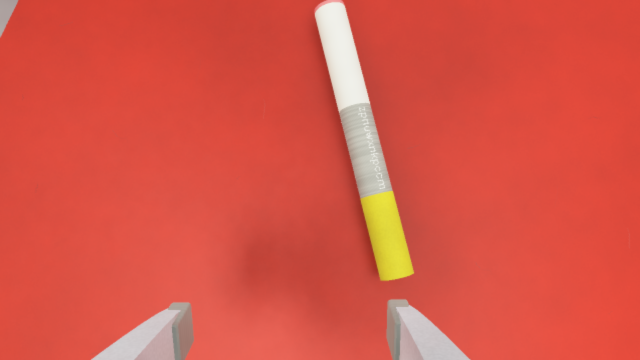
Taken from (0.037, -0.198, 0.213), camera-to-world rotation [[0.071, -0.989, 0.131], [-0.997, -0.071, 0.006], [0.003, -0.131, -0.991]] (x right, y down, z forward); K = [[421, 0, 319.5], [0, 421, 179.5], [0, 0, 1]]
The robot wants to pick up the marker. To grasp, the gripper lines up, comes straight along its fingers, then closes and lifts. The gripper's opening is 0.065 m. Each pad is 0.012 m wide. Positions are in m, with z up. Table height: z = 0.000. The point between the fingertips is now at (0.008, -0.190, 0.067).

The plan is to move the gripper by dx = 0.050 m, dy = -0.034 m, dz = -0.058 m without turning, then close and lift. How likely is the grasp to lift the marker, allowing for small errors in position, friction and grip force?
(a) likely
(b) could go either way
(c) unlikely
a

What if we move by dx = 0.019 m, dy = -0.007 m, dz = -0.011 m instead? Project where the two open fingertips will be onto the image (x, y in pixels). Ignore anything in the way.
(227, 263) and (404, 261)

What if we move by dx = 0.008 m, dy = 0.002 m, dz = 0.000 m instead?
(189, 296) and (381, 294)
